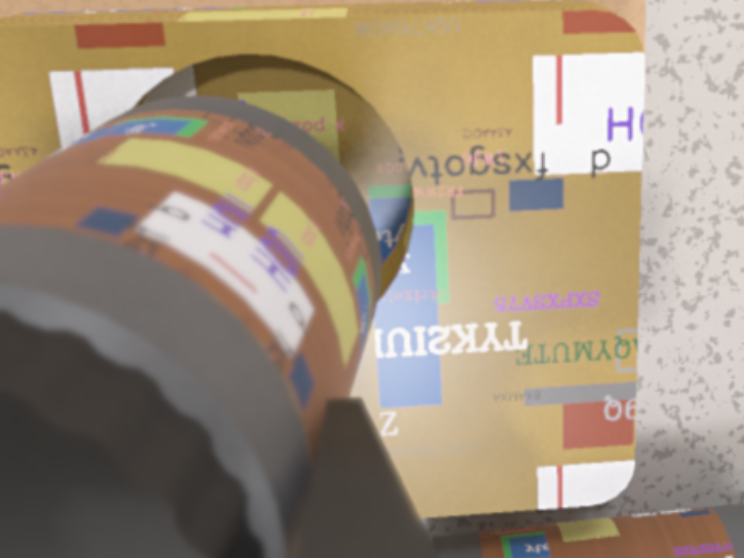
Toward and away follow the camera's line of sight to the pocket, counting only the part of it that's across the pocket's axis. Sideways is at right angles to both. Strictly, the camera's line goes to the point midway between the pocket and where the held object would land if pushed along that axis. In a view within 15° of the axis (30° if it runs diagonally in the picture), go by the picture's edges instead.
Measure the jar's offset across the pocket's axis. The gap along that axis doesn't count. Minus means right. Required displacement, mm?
-4 mm
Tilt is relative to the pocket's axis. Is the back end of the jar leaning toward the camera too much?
No
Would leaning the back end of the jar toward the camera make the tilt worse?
No
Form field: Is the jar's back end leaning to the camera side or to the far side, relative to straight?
The back end leans 3° to the far side.
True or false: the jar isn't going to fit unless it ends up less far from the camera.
True
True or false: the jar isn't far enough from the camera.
False
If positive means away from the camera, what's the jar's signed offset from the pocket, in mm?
+4 mm
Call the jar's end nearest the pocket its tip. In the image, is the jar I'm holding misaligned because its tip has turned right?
Yes
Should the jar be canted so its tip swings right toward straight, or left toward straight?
Left
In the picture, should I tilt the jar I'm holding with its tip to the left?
Yes
